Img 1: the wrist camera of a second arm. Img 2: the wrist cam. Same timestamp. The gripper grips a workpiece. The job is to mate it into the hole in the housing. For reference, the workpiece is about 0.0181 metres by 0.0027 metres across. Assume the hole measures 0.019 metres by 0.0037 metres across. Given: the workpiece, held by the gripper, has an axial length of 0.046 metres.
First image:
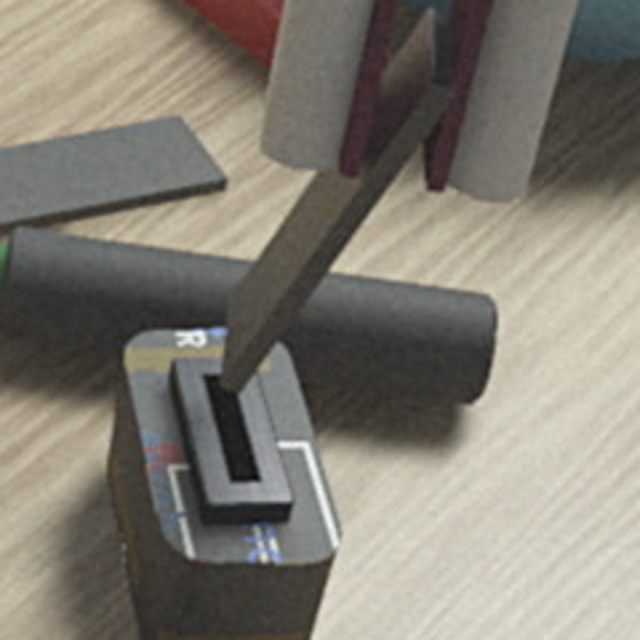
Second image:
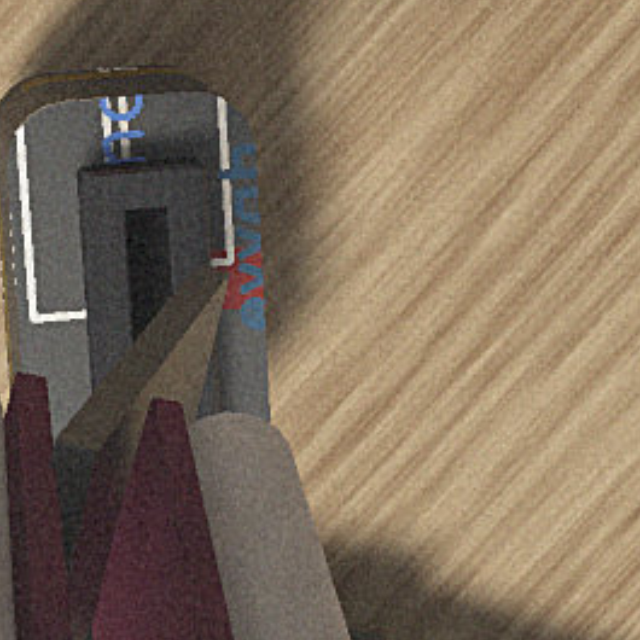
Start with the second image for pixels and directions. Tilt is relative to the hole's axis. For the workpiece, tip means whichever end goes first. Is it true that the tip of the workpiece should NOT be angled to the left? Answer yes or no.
no
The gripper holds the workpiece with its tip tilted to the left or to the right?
The tip is tilted to the right.
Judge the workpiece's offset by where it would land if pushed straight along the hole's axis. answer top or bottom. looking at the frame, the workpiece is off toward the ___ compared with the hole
bottom
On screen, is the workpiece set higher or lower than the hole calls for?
lower
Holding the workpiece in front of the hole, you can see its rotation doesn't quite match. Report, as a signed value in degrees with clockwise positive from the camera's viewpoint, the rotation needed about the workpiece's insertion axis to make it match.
-16 degrees
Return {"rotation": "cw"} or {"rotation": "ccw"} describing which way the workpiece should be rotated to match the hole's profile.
{"rotation": "ccw"}
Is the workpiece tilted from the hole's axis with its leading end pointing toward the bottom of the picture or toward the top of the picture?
up
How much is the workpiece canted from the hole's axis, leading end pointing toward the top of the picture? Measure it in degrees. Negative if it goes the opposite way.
2
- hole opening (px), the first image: [231, 426]
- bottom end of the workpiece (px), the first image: [233, 346]
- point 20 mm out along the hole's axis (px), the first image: [258, 306]
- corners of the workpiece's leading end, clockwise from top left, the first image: [227, 300], [247, 309], [239, 395], [218, 385]
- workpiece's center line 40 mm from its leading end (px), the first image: [412, 92]
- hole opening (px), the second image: [153, 315]
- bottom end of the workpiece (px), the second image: [190, 370]
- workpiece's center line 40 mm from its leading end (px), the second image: [70, 544]
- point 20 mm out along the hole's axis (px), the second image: [189, 374]
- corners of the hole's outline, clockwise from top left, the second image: [125, 211], [167, 207], [180, 417], [139, 421]
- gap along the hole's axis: 11.7 mm
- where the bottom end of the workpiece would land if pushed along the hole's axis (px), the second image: [168, 336]
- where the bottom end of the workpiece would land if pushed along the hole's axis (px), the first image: [218, 415]
